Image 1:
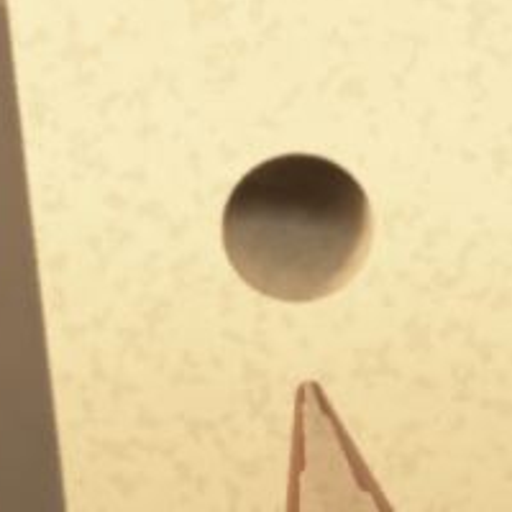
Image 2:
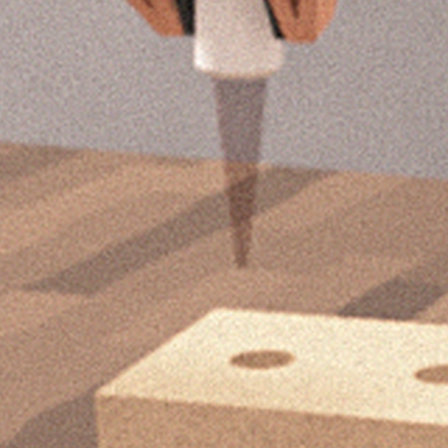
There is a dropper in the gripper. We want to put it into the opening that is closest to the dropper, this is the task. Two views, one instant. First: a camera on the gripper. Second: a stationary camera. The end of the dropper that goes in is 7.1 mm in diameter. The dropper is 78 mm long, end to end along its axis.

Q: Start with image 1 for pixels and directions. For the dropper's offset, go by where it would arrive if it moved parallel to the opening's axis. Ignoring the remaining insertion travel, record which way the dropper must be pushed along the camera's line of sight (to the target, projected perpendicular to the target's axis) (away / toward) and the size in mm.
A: Toward, 4.6 mm
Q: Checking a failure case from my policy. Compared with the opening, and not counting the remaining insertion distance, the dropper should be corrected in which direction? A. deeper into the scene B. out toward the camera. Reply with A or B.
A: B
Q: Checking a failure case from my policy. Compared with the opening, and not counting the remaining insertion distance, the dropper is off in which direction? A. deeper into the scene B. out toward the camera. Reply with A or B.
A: A
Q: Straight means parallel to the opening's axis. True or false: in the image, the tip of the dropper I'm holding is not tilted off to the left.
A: False
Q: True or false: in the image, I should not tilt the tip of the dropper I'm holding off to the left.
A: True
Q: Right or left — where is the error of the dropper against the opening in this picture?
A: Left
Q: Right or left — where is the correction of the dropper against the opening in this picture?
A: Right
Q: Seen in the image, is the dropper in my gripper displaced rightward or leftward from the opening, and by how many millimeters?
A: Leftward, 0.6 mm
